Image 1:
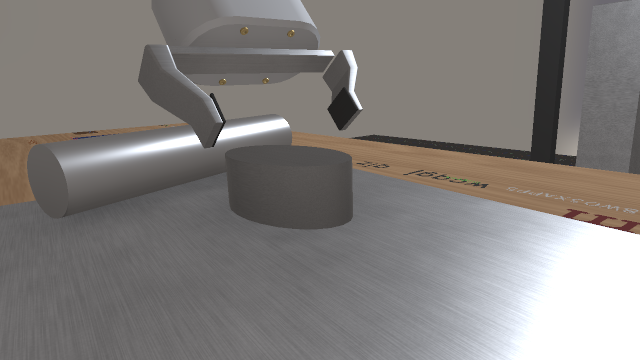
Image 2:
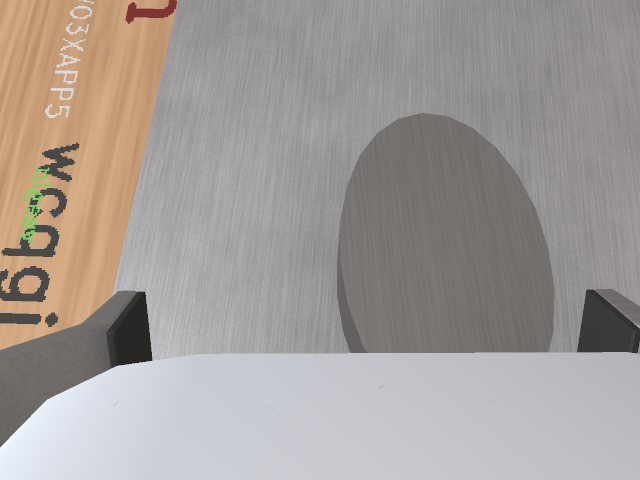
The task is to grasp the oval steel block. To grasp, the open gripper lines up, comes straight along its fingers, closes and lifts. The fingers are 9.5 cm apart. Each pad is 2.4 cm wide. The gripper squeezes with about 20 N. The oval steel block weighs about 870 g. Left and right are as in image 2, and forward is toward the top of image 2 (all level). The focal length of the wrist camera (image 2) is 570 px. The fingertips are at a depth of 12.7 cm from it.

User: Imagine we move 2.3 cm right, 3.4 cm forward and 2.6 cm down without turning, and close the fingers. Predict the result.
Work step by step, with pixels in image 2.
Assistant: Open fingertips: (270, 241) and (600, 239)
Their height above the table: 1.6 cm
Way in: clear.
The fingers overlap it by 3.0 cm from their tips.
Width at the pads: 5.3 cm
Once gripped, the pads press on it head-on.
Weight: about 870 g
Center of mass: (433, 274)
The pads can hold that.
Answer: It's held firmly, and lifts cleanly.

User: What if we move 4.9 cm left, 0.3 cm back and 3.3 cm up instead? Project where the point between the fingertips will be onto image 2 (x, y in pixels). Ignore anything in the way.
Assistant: (84, 316)

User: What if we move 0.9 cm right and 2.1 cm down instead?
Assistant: (395, 356)

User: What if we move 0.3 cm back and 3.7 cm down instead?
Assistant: (355, 378)
